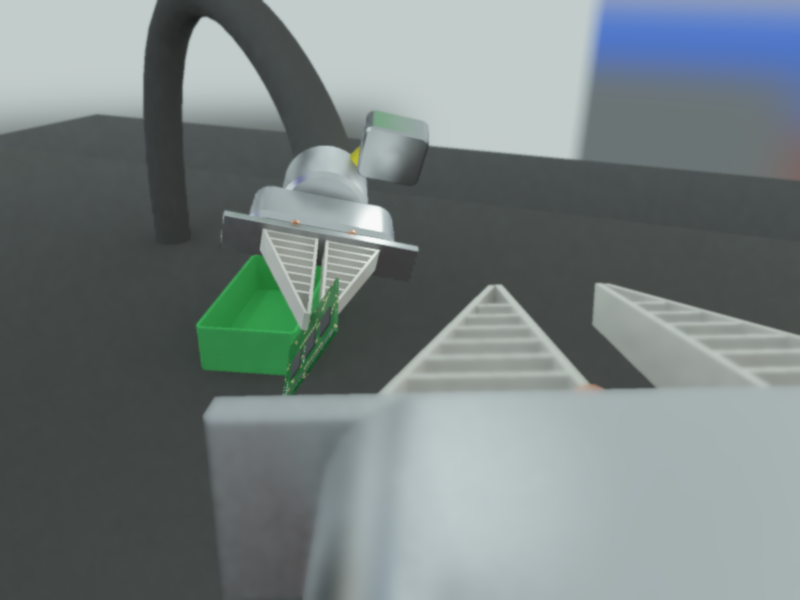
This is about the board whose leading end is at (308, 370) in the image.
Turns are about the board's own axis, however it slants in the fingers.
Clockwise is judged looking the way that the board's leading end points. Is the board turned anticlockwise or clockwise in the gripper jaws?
Anticlockwise
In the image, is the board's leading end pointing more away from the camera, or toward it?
Toward
